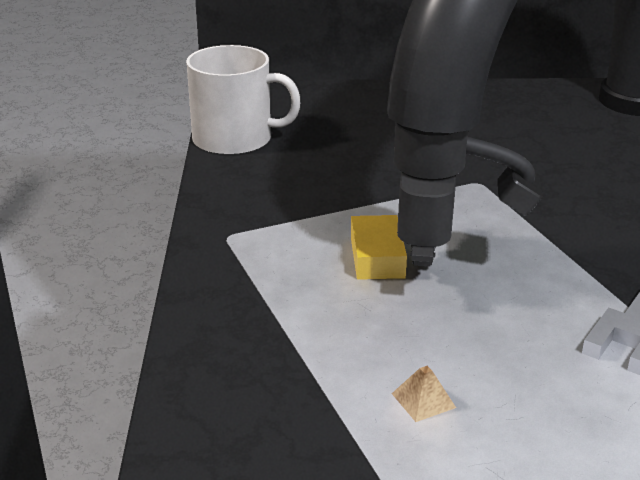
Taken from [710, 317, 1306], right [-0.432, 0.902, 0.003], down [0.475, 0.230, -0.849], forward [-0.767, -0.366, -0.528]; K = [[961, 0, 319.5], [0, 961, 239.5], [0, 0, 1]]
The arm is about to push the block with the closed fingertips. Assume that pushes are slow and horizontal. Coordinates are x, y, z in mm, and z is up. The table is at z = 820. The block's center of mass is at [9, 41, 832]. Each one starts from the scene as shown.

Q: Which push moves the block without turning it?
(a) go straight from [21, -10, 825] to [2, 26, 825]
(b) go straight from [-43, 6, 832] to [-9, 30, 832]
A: (b)

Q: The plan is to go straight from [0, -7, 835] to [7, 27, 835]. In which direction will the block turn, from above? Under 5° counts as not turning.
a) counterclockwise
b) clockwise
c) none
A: b

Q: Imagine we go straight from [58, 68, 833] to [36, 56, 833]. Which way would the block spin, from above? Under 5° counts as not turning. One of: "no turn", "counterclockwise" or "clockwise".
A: no turn

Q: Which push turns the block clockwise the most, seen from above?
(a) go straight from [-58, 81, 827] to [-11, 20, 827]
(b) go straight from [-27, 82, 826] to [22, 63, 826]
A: (b)
